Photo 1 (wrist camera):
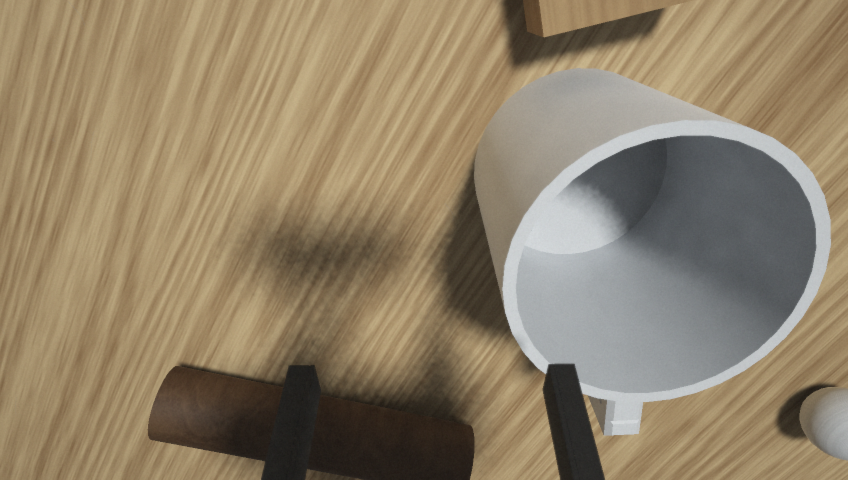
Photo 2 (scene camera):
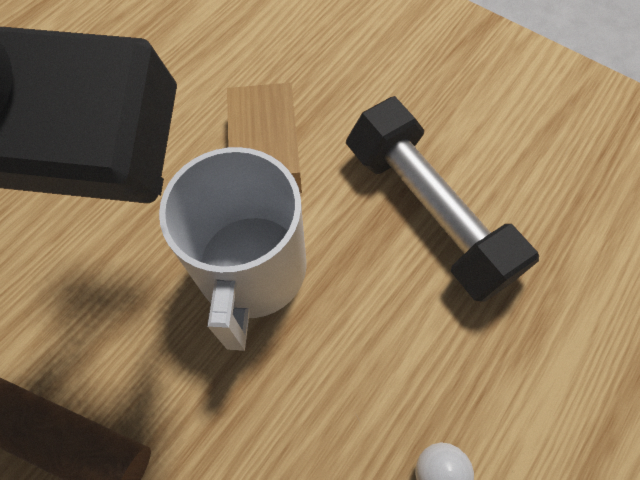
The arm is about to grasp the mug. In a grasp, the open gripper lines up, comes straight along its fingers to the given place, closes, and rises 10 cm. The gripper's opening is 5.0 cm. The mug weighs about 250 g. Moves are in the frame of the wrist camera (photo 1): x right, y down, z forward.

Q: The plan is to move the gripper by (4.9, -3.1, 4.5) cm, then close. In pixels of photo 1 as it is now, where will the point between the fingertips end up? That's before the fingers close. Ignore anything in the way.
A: (590, 239)

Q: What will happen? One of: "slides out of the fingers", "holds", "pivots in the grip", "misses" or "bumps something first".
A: bumps something first

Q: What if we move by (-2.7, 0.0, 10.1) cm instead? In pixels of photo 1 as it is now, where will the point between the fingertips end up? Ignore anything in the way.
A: (363, 312)

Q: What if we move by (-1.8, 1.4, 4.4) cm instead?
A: (370, 385)
